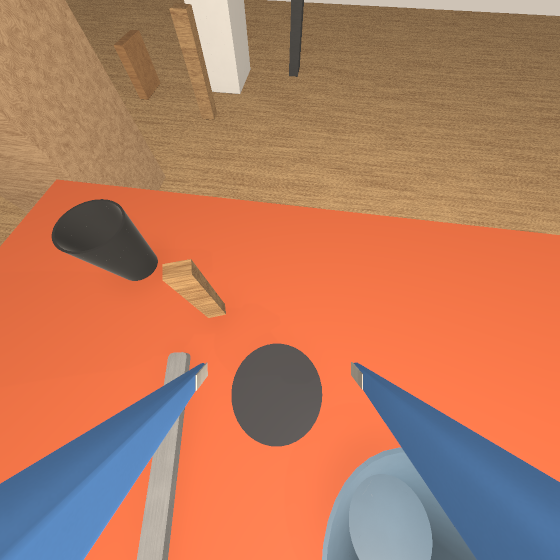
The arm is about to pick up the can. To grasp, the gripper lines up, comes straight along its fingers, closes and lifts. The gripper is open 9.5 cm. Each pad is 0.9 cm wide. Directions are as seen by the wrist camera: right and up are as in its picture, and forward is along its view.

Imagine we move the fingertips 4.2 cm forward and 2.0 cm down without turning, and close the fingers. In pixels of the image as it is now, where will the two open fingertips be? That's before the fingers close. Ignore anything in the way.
(224, 371) and (334, 370)

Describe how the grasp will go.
It's held firmly, and lifts cleanly.

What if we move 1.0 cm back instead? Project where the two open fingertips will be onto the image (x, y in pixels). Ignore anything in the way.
(202, 375) and (356, 375)

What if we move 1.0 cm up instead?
(207, 354) and (350, 354)

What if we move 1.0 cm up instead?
(207, 354) and (350, 354)

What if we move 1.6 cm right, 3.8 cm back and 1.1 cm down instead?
(213, 425) and (409, 424)
